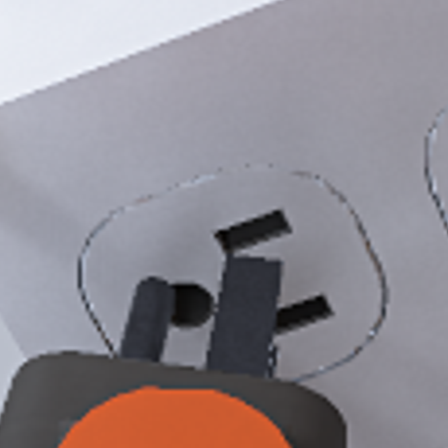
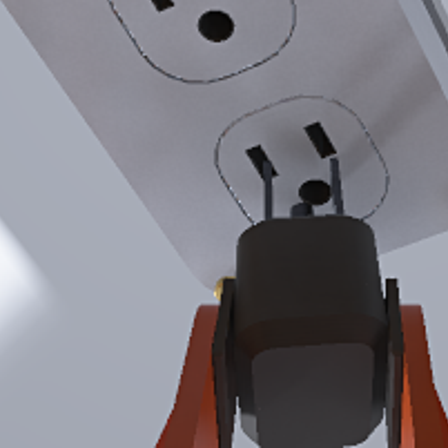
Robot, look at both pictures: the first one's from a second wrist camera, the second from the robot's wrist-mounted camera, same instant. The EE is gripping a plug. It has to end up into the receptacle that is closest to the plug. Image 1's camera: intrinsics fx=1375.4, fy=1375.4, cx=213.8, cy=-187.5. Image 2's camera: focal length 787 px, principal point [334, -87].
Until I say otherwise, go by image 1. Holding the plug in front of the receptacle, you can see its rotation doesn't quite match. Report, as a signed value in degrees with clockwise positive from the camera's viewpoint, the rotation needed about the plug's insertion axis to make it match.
-25 degrees
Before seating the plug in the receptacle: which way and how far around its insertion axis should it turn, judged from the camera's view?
counterclockwise 25°
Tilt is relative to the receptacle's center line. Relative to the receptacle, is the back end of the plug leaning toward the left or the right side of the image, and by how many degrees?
Toward the left side, 8 degrees
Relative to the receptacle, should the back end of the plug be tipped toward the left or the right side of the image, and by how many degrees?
Toward the right side, 8 degrees
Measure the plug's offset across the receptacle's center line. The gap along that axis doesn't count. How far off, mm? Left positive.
3 mm
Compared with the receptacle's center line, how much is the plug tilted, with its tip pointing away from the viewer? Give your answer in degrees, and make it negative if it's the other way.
-4
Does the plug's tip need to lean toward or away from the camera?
It needs to lean away from the camera.
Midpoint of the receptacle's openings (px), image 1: [233, 289]
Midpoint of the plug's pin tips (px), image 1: [207, 296]
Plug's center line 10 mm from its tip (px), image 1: [193, 366]
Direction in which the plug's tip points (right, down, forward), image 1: [0.15, -0.43, 0.89]
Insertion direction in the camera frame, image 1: [0.01, -0.36, 0.93]
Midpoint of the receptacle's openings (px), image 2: [302, 171]
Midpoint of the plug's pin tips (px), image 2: [301, 188]
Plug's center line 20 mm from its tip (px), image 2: [306, 279]
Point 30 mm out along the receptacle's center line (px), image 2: [296, 295]
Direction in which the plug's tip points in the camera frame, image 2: [-0.08, -0.49, 0.87]
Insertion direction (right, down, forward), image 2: [0.00, -0.36, 0.93]
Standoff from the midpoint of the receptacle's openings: 2 mm
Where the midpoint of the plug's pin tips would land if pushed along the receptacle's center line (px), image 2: [301, 182]
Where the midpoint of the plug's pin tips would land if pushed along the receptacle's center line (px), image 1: [207, 286]
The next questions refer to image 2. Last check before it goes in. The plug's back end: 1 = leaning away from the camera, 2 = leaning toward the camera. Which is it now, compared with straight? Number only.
1
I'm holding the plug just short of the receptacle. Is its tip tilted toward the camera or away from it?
Toward the camera.
